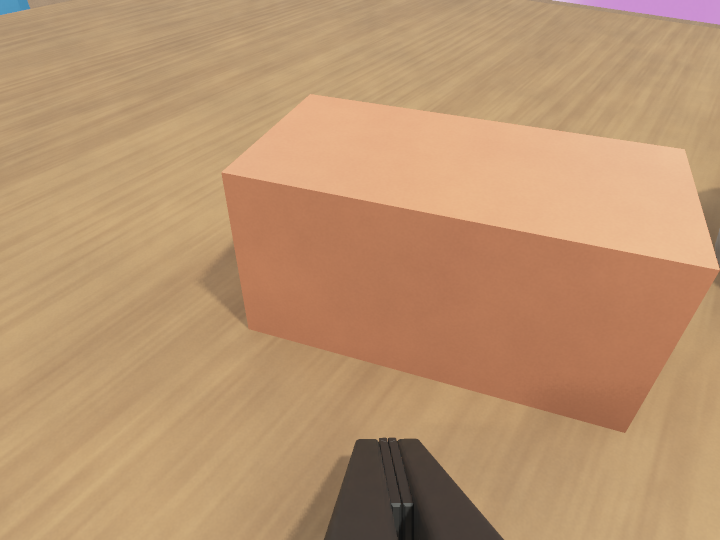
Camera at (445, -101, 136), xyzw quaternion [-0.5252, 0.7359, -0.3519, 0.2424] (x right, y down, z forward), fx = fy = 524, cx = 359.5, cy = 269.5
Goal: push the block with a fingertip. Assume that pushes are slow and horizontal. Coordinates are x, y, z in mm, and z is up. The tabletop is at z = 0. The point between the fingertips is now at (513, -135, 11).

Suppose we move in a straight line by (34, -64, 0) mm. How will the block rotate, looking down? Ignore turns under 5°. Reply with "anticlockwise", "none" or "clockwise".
anticlockwise

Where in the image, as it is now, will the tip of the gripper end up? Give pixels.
(525, 314)
